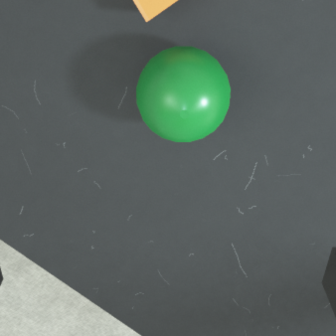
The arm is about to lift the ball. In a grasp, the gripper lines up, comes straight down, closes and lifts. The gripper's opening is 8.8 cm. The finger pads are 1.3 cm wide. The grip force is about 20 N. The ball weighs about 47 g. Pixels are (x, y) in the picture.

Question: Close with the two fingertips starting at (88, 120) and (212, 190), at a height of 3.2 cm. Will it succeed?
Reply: No
